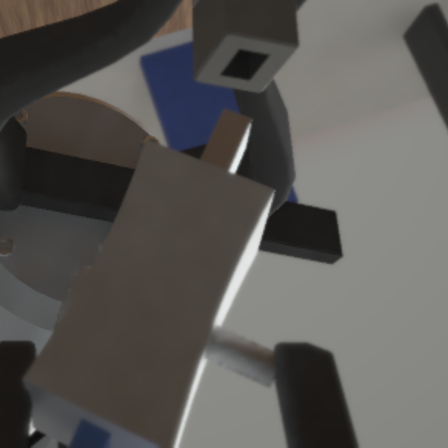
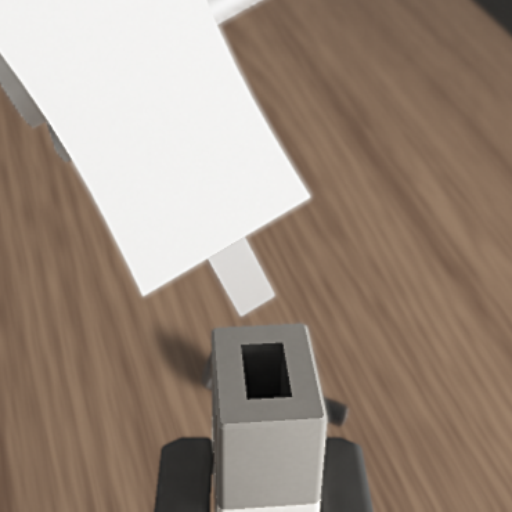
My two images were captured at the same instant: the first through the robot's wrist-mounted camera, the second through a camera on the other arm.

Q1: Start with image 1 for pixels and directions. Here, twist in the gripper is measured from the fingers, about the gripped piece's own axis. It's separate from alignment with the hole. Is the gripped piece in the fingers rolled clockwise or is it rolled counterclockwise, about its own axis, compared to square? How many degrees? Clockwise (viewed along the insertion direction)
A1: clockwise, 1°
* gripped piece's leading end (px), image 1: (235, 126)
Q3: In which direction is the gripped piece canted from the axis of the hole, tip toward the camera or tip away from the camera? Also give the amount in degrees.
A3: away, 9°
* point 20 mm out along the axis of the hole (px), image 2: (270, 224)
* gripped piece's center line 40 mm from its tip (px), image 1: (117, 392)
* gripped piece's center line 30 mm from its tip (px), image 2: (118, 52)
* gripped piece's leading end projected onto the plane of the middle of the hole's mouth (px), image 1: (233, 59)
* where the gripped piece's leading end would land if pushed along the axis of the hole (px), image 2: (245, 364)
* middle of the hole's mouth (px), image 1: (244, 65)
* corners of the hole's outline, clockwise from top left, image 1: (239, 48), (270, 54), (249, 80), (219, 75)
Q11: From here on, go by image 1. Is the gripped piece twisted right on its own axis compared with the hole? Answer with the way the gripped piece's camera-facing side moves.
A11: no
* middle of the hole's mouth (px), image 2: (265, 369)
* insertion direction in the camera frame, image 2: [-0.01, 0.88, 0.48]
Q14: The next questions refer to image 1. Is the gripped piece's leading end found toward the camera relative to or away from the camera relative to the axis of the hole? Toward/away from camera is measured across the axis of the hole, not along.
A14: toward
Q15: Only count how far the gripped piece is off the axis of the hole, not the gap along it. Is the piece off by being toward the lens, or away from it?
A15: Toward the lens, 2 mm.
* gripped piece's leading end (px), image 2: (246, 287)
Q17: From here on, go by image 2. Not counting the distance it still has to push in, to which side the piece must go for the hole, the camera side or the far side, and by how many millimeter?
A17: To the camera side, 1 mm.
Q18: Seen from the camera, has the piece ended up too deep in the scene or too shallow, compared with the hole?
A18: Too deep
